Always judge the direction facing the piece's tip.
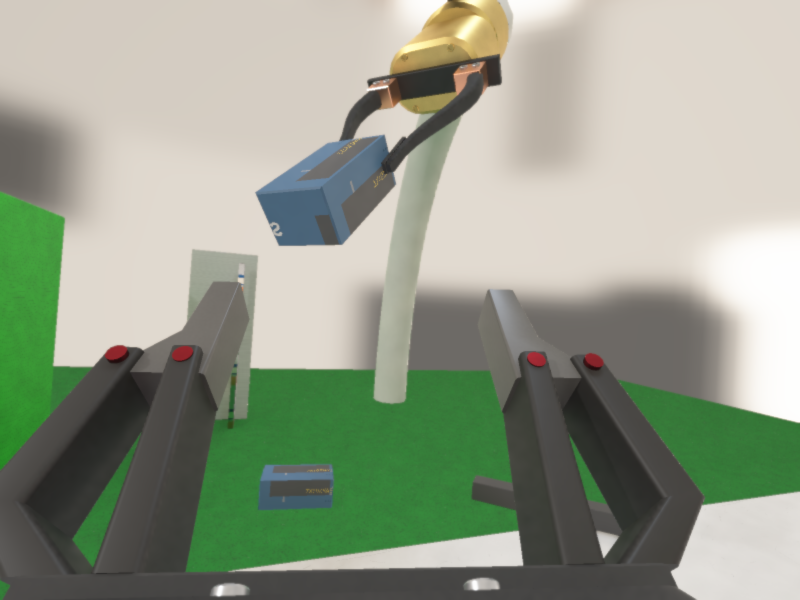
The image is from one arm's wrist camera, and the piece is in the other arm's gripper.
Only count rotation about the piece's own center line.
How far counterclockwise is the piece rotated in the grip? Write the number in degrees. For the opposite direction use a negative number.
1
